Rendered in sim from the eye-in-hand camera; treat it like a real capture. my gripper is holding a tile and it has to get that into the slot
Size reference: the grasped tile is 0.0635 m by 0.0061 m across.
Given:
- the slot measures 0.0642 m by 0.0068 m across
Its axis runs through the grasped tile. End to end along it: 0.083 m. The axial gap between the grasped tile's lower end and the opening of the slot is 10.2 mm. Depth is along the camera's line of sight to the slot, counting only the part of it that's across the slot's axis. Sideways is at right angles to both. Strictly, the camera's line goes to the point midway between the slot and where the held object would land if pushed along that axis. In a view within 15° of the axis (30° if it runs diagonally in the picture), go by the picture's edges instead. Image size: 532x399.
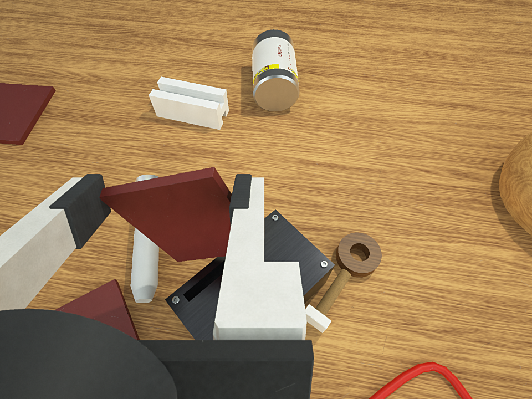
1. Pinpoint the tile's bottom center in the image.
(219, 253)

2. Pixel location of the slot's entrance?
(223, 267)

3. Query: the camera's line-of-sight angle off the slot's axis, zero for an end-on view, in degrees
21°

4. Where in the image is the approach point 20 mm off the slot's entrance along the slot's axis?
(219, 256)

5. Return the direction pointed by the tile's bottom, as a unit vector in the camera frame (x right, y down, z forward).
[0.28, 0.55, 0.79]

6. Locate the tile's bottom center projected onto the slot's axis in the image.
(221, 262)

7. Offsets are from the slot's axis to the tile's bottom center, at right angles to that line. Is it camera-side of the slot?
No.

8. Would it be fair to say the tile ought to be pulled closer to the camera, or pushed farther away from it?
pulled

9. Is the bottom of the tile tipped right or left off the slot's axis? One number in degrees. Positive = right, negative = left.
14

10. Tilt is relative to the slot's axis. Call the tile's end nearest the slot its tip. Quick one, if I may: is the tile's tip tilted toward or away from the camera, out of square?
Toward

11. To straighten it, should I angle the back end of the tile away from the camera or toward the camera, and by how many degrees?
Toward the camera, 10 degrees

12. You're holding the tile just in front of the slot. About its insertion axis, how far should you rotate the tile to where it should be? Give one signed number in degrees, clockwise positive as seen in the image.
-43°

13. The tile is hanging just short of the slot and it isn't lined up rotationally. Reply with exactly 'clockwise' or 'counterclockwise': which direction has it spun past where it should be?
clockwise

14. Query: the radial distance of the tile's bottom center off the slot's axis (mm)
6.8 mm
